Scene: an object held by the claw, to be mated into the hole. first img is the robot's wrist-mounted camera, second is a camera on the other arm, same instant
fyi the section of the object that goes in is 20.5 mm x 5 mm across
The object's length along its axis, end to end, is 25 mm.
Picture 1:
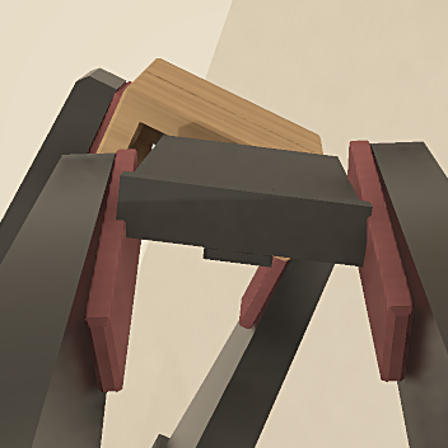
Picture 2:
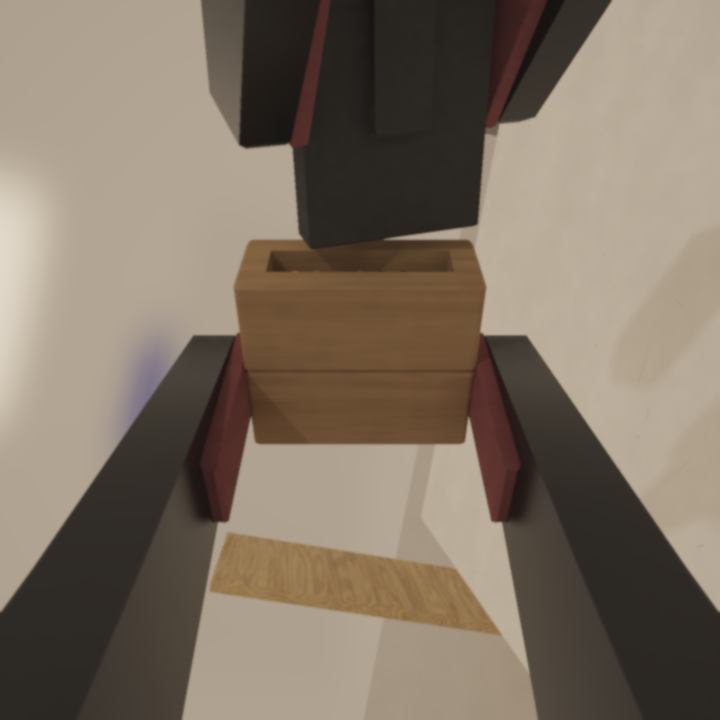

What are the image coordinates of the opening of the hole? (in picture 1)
[209, 177]
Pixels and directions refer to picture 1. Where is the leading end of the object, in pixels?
[248, 165]
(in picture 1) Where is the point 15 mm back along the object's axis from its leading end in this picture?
[245, 194]
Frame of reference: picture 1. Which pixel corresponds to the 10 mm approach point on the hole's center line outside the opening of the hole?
[201, 205]
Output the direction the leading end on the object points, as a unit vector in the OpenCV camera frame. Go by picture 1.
[0.03, -0.20, 0.98]
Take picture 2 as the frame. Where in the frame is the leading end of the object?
[389, 231]
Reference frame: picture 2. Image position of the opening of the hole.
[360, 260]
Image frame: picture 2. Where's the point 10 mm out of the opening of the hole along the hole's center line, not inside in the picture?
[360, 174]
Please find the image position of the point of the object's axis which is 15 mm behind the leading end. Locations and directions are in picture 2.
[389, 93]
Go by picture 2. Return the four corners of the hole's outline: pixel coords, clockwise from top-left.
[271, 250], [448, 250], [454, 272], [265, 272]
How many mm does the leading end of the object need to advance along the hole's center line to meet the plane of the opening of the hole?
1.8 mm
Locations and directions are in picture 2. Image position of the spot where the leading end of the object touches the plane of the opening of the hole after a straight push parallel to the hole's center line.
[388, 245]
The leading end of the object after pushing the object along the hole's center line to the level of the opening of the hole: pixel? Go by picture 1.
[248, 161]
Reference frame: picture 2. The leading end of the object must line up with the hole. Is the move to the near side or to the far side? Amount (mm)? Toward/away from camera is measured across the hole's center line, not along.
4.1 mm to the near side
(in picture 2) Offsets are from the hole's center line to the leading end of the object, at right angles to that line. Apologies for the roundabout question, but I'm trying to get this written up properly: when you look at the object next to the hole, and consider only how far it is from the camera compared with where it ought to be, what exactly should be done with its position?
Move it closer to the camera
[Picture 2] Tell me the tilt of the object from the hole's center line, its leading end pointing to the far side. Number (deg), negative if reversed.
-5
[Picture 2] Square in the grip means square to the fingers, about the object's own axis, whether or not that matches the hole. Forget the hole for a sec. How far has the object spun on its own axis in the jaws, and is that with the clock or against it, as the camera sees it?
9 degrees with the clock
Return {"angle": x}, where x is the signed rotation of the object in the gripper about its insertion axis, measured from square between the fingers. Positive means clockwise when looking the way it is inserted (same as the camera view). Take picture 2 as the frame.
{"angle": 9}
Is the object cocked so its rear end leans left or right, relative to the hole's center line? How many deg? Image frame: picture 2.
1° left
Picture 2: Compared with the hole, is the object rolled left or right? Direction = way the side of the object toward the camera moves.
Right
